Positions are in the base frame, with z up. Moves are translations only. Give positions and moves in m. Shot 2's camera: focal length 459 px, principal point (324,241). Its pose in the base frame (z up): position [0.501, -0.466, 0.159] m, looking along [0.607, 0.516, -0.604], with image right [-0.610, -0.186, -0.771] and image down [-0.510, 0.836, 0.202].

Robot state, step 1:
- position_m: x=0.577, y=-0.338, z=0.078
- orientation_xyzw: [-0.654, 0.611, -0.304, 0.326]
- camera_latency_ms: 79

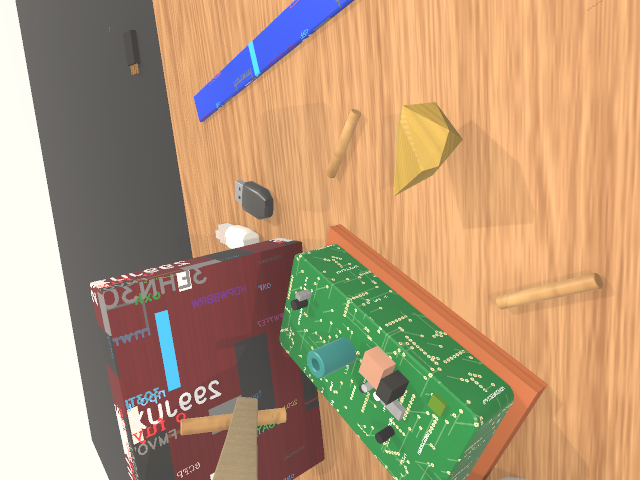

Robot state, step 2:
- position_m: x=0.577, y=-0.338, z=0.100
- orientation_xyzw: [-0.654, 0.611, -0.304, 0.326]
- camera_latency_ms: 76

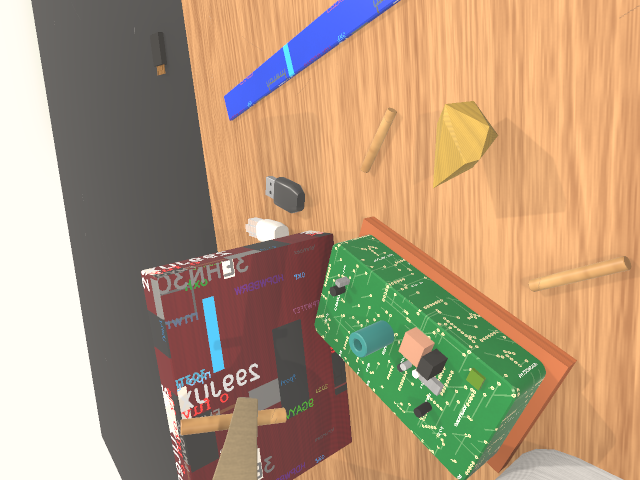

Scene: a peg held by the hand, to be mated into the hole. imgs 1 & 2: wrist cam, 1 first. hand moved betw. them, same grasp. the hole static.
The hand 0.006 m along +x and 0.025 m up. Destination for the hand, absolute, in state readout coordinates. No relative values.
x=0.583, y=-0.338, z=0.125
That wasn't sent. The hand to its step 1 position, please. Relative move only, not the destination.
x=0.000, y=0.000, z=-0.022
